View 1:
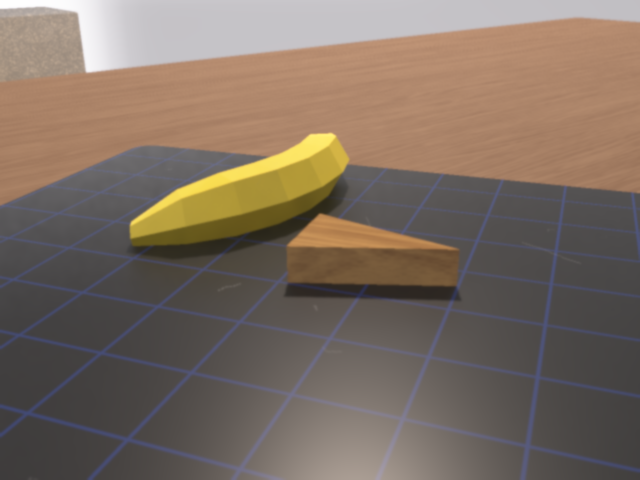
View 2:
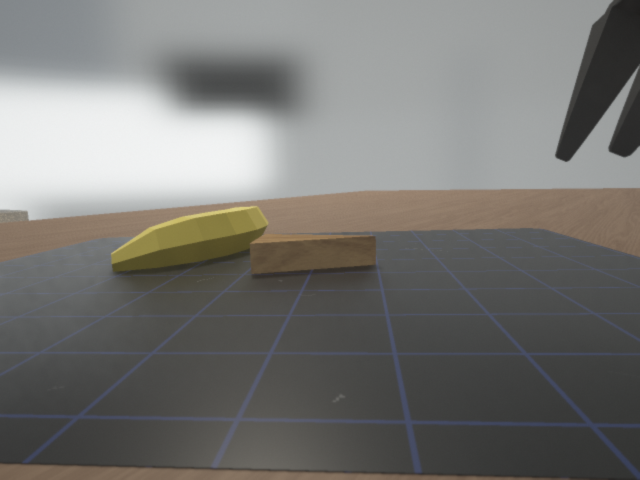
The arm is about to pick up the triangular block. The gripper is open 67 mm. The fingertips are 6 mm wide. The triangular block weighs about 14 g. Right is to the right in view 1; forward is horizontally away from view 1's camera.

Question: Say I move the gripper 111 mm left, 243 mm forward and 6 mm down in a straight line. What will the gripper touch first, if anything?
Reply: Nothing
